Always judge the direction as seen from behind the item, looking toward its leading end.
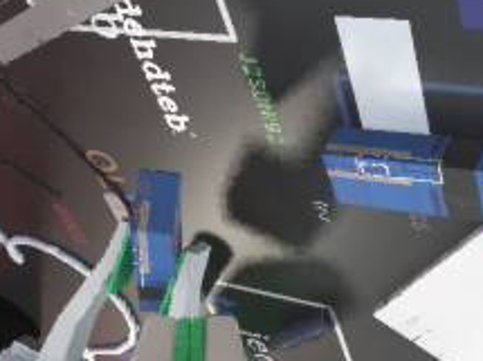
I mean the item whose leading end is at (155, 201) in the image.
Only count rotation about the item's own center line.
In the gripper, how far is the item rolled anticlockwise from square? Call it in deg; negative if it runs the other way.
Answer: -22.3

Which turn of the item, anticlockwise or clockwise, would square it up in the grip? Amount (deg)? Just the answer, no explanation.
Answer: 22.3 degrees anticlockwise
